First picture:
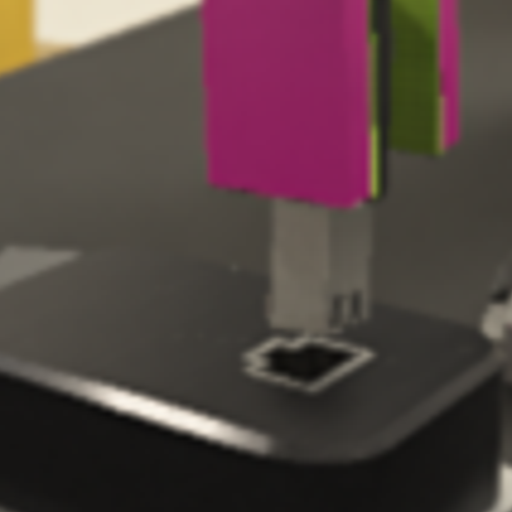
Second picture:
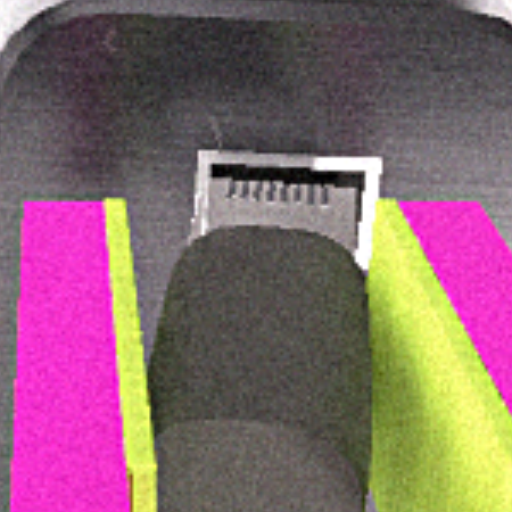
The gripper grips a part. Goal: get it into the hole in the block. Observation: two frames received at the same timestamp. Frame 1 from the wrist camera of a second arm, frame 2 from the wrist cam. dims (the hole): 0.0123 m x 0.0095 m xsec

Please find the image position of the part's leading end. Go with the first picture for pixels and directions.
(320, 324)
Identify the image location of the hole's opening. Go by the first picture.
(310, 362)
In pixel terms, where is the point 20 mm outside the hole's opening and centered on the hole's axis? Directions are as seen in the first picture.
(312, 193)
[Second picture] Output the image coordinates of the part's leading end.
(277, 221)
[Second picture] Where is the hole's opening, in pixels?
(284, 209)
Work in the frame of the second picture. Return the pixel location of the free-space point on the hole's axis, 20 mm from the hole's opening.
(308, 318)
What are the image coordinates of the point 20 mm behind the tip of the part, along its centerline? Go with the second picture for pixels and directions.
(263, 345)
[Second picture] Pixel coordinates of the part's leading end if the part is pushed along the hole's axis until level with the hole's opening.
(273, 200)
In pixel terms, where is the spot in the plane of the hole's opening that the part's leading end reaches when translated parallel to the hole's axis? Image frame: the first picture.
(319, 361)
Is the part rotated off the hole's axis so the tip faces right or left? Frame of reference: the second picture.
right
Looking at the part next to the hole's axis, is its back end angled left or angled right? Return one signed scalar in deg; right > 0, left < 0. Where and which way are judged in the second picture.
-7
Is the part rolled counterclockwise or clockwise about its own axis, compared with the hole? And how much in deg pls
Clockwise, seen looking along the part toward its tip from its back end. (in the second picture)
2° counterclockwise
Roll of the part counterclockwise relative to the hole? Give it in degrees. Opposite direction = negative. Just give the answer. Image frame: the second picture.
2
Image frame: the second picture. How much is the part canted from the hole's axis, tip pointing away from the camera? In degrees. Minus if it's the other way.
0
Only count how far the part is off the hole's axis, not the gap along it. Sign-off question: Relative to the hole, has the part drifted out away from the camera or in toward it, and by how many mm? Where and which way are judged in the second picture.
In toward the camera, 1.0 mm
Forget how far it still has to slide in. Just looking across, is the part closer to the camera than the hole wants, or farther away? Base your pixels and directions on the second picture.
closer
